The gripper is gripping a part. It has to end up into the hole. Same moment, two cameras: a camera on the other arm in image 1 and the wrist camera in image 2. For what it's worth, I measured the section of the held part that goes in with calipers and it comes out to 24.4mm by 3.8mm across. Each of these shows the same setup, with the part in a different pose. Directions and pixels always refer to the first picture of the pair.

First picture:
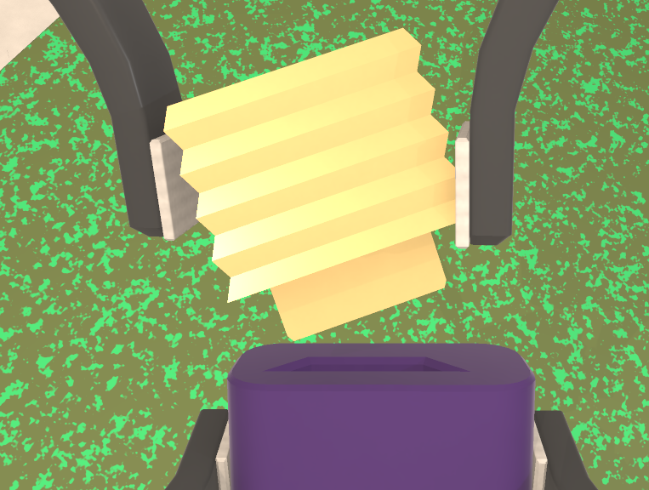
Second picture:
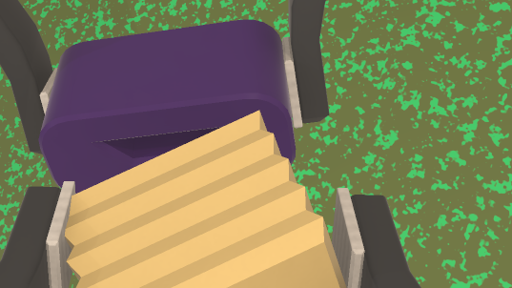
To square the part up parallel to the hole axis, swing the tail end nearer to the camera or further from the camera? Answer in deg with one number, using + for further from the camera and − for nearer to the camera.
0

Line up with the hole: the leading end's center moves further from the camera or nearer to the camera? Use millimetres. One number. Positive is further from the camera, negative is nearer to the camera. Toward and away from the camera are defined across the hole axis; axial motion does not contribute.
+6
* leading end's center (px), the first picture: (368, 311)
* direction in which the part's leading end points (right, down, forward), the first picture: [0.32, 0.94, 0.13]

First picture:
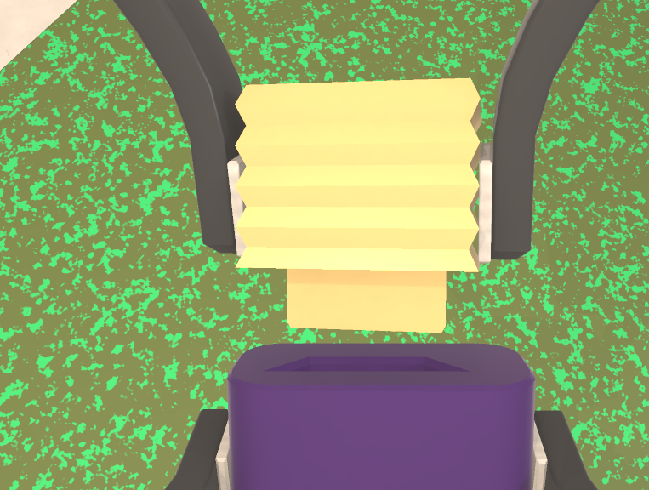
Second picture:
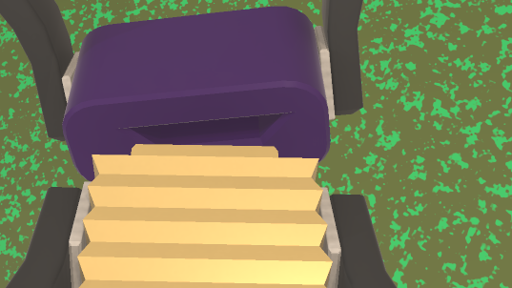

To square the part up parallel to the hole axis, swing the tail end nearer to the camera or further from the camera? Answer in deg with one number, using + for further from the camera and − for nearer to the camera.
-6

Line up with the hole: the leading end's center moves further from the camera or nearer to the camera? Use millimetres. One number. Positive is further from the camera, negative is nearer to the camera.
+2
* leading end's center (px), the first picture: (366, 328)
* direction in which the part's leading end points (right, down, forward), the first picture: [0.00, 1.00, 0.03]

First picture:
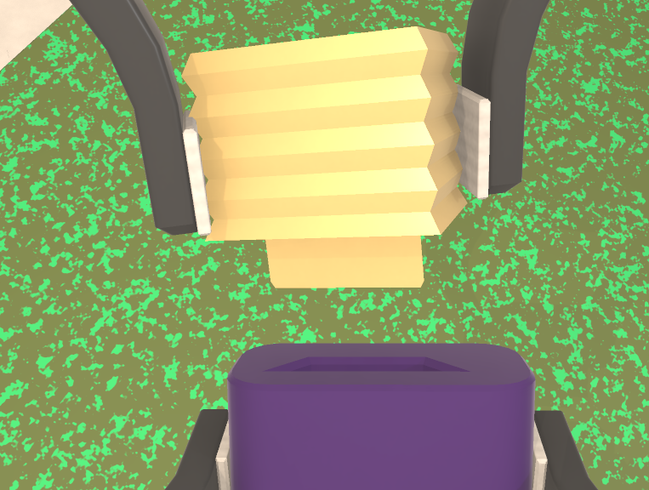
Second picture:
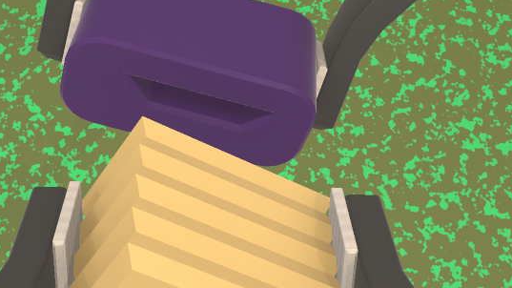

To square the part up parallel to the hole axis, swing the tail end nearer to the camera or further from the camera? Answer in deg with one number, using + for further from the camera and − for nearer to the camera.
+4

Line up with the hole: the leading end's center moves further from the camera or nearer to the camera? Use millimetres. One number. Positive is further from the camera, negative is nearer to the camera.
+2
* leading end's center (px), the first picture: (349, 284)
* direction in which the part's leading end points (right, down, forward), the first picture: [0.09, 0.97, 0.21]
